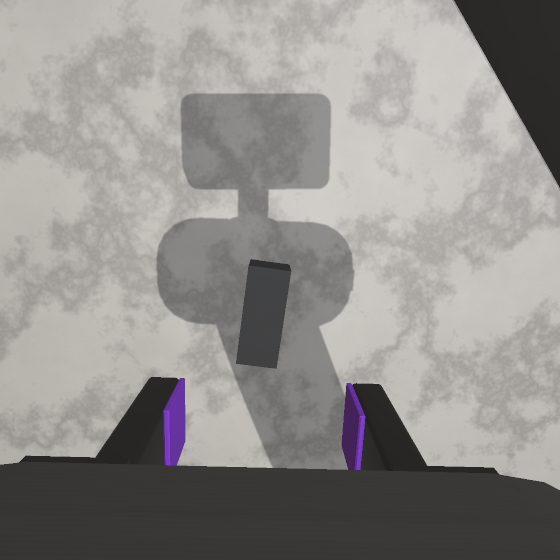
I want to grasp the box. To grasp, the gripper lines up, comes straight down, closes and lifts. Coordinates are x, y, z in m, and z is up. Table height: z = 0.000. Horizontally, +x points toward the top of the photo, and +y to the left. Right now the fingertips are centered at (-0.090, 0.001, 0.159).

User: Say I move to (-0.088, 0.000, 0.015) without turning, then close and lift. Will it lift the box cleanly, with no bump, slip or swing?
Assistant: Yes.

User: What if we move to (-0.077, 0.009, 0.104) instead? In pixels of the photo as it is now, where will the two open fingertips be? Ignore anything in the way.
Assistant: (192, 307) and (300, 311)

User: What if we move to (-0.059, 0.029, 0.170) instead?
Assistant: (42, 311) and (232, 317)

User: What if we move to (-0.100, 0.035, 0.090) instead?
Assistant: (142, 349) and (238, 352)

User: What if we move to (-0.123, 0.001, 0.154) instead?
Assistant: (194, 501) and (336, 504)

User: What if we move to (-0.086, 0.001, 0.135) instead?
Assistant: (198, 360) and (328, 364)

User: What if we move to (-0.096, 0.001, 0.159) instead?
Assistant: (186, 431) and (342, 436)

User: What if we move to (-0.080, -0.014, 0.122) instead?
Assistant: (248, 331) and (368, 335)

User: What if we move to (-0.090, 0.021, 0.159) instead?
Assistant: (110, 410) and (269, 415)
